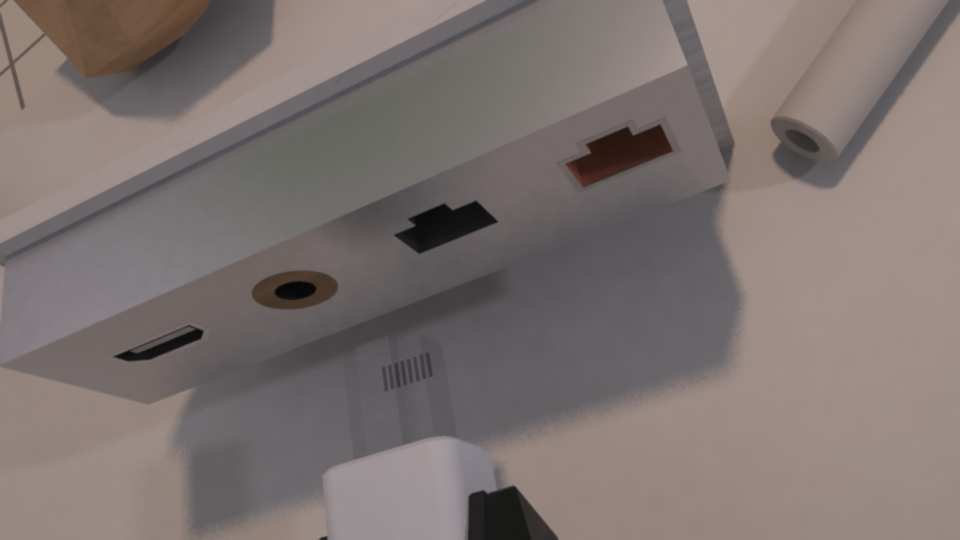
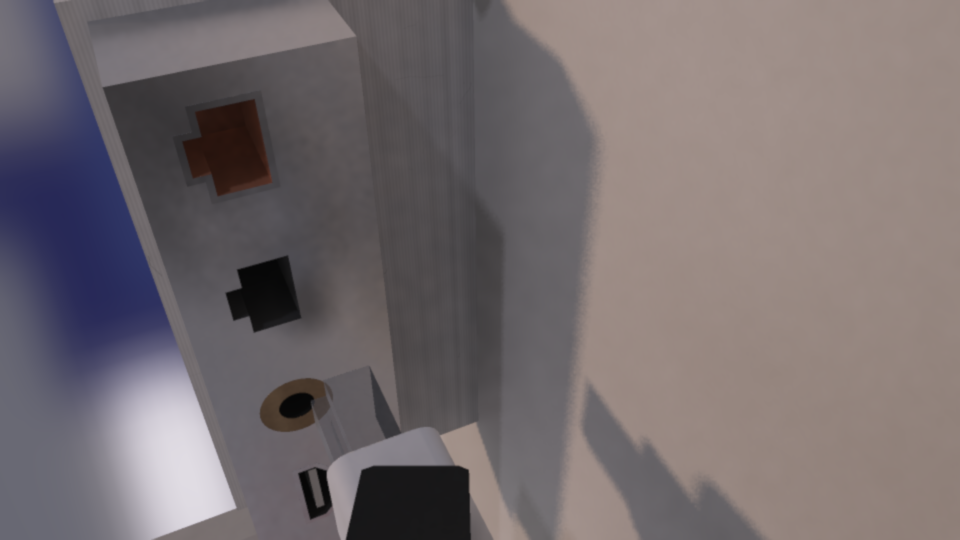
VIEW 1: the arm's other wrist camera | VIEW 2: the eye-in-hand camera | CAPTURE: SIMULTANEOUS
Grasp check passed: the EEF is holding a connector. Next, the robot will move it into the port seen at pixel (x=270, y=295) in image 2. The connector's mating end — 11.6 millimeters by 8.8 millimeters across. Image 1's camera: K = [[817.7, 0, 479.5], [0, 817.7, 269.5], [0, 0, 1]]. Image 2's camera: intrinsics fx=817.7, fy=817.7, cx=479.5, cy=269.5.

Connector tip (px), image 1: (392, 350)
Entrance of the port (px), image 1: (446, 228)
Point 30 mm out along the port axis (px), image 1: (492, 456)
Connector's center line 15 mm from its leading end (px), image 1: (407, 460)
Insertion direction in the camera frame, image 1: [-0.19, -0.88, 0.44]
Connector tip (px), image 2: (350, 398)
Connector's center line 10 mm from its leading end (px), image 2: (373, 451)
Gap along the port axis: 11 mm
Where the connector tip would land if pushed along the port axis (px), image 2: (328, 348)
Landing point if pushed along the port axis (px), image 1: (381, 280)

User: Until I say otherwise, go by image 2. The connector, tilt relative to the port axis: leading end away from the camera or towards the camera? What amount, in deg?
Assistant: 1° towards

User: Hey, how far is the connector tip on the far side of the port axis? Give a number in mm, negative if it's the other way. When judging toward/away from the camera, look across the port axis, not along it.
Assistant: 14

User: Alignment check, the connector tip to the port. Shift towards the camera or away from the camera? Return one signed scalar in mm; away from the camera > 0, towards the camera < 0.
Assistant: -14
